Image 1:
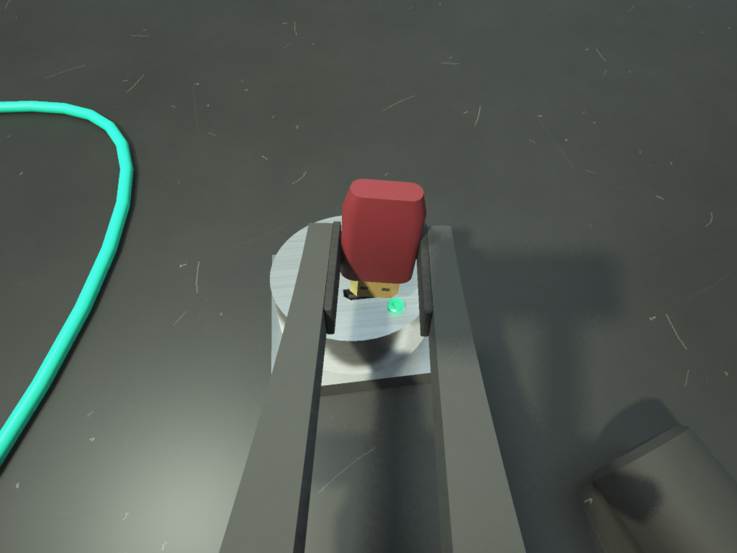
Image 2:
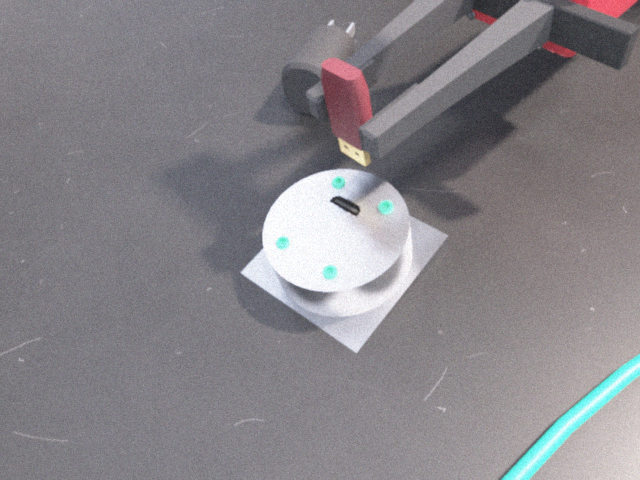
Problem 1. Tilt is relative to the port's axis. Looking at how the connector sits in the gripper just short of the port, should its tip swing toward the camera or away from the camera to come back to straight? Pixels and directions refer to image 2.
Its tip should swing 5° away from the camera.

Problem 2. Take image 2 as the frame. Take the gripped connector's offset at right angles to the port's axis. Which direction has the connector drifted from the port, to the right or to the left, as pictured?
It has drifted to the right.

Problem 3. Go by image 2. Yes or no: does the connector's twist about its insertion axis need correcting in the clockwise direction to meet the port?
No

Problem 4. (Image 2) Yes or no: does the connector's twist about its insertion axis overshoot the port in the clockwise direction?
Yes

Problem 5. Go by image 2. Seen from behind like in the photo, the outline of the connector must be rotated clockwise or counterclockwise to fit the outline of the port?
counterclockwise

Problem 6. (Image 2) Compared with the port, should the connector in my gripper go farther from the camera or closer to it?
It should go closer to the camera.
